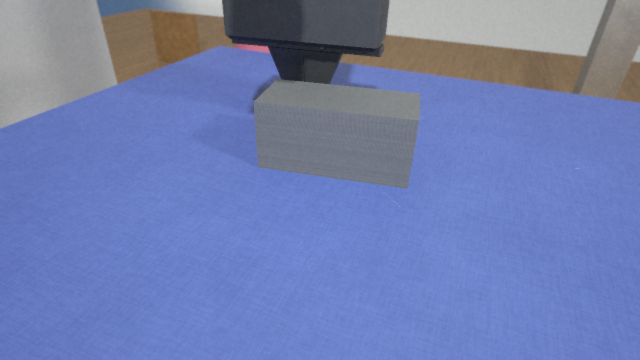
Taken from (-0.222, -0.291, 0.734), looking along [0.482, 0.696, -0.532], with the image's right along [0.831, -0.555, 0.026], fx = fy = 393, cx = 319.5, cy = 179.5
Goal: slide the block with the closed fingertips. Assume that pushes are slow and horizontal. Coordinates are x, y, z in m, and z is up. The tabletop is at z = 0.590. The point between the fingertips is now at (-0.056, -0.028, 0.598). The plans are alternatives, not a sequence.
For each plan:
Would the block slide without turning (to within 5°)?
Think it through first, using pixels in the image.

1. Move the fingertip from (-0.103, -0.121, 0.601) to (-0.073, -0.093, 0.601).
Center of mass: (338, 130)
Path: (322, 183) to (334, 153)
The line of the push goes through the center of mass.
That leaves almost no lever to turn it.
Answer: Yes.

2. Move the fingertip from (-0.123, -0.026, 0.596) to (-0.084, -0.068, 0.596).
Center of mass: (338, 130)
Path: (231, 140) to (302, 150)
The line of the push goes through the center of mass.
That leaves almost no lever to turn it.
Answer: Yes.

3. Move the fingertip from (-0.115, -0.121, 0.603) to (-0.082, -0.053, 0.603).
Center of mass: (338, 130)
Path: (305, 185) to (295, 132)
Looking along the push, its line passes 0.029 m left of the center of mass.
Pushing on the left turns it clockwise.
Answer: No.

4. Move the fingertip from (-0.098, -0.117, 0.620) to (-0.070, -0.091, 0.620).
Center of mass: (338, 130)
Path: (325, 152) to (337, 127)
The line of the push goes through the center of mass.
That leaves almost no lever to turn it.
Answer: Yes.
